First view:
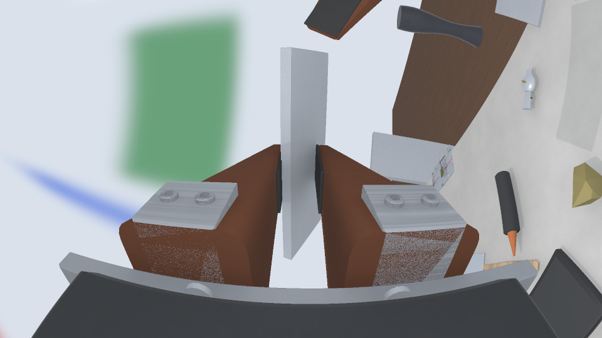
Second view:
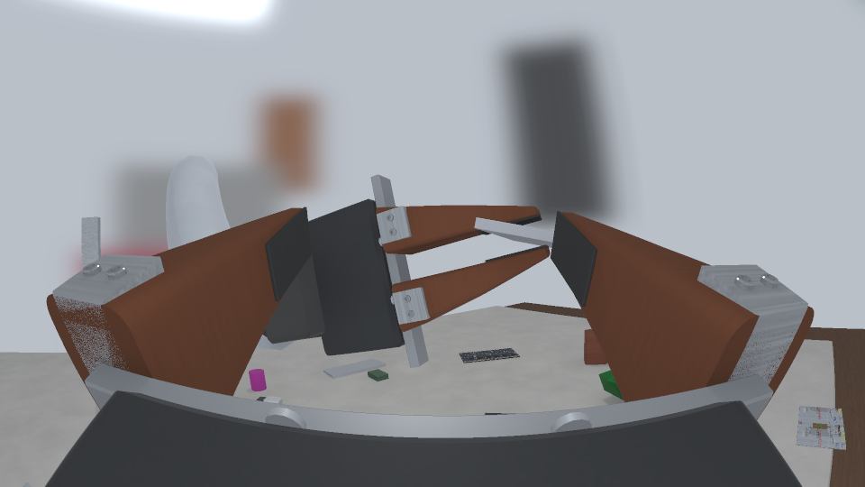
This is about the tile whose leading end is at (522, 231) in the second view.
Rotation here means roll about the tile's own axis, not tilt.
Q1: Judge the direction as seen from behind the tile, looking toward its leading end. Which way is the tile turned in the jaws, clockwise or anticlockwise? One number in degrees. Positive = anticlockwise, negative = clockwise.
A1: 25
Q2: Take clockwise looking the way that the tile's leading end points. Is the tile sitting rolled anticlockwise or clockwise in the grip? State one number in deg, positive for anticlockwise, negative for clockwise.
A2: 25
